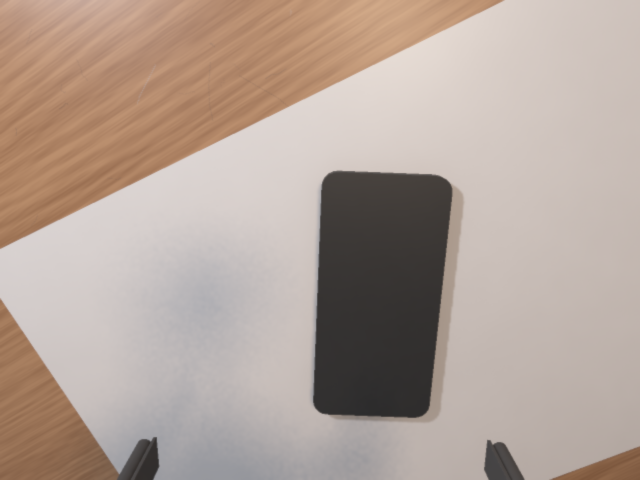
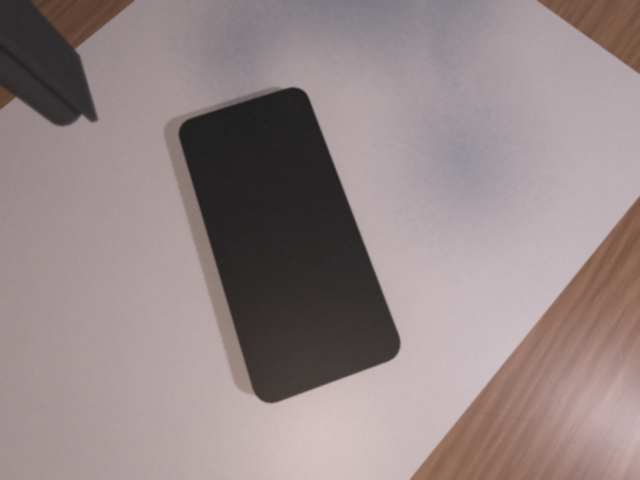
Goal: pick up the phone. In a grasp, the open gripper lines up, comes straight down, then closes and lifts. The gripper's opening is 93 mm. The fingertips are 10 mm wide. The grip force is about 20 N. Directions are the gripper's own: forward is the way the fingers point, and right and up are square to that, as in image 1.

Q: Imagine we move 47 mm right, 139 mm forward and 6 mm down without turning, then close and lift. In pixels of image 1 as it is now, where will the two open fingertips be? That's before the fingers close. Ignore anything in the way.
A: (324, 295) and (488, 296)

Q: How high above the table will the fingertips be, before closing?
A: 4 mm

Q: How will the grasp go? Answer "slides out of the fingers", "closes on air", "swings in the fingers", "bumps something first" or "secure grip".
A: bumps something first
